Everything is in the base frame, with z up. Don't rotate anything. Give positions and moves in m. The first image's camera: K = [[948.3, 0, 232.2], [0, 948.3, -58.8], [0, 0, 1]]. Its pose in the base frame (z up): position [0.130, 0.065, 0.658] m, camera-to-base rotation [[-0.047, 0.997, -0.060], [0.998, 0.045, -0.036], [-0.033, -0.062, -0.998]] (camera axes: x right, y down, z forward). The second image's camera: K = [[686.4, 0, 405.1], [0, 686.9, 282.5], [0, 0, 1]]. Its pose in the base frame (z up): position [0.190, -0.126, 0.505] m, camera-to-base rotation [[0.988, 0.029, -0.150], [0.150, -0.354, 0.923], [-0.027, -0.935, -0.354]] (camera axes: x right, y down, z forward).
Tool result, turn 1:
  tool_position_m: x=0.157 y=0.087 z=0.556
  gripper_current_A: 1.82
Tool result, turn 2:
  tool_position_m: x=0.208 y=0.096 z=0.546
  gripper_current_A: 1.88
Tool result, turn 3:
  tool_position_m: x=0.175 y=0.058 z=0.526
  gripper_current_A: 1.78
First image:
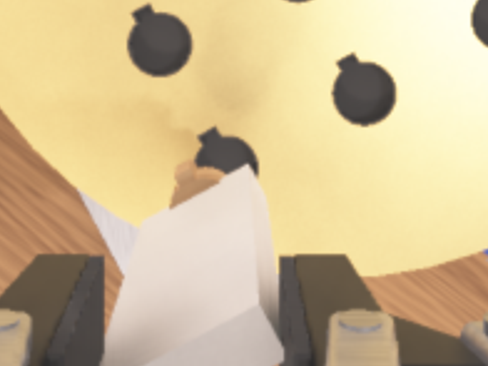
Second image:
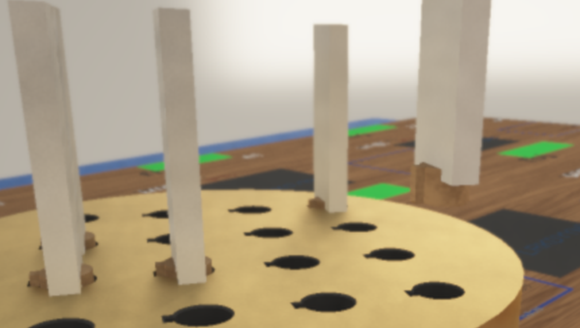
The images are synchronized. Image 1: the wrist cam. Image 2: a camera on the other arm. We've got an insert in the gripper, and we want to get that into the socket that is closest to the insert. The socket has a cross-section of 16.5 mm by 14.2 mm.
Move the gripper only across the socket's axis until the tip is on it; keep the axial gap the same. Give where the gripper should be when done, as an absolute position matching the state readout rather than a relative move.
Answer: x=0.175 y=0.062 z=0.526

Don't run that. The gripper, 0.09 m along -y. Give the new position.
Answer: x=0.175 y=-0.032 z=0.526
